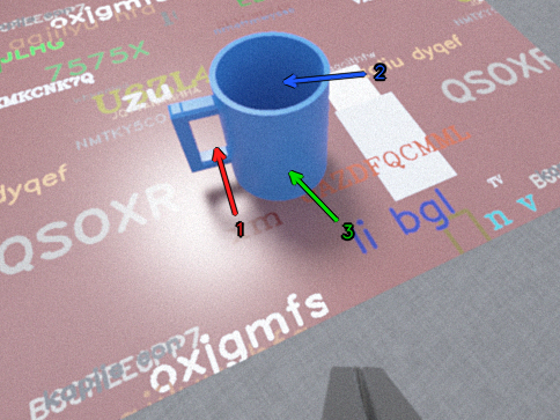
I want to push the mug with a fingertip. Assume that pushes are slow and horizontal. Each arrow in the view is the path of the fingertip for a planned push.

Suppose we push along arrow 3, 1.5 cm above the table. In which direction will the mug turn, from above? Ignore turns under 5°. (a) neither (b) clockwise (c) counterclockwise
a
